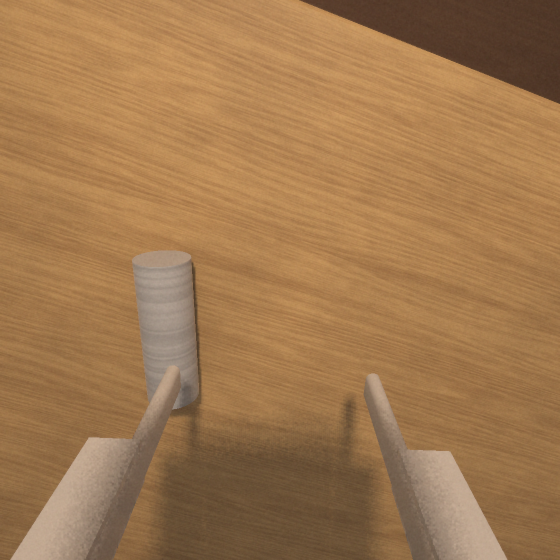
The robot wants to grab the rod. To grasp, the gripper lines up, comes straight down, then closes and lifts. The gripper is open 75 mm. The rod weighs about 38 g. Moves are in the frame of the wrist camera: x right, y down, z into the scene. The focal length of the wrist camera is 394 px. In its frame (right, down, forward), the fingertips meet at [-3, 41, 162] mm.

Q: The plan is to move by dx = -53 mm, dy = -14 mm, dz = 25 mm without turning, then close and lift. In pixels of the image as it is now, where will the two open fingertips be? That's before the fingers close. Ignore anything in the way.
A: [83, 334] and [241, 340]

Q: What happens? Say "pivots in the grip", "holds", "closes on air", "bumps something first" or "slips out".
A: slips out

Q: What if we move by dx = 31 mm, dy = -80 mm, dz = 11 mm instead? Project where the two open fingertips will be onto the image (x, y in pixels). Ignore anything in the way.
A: [257, 187] and [428, 194]

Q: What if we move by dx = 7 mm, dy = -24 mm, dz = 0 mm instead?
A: [199, 317] and [381, 325]

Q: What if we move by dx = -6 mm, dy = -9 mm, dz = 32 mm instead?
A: [184, 343] and [337, 349]
